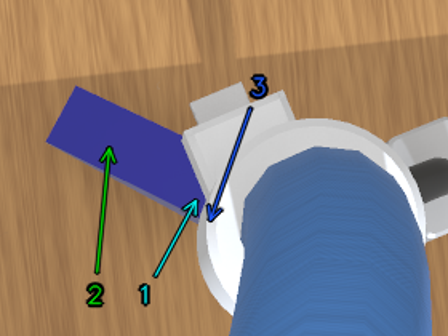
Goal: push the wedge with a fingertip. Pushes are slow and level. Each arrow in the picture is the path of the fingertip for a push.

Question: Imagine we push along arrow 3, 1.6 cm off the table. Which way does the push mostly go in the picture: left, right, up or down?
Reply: down

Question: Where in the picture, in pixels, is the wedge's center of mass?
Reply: (159, 164)

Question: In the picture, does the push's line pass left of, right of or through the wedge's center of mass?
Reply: Right of it

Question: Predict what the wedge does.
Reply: It slides, and turns clockwise by about 35° (seen from above).
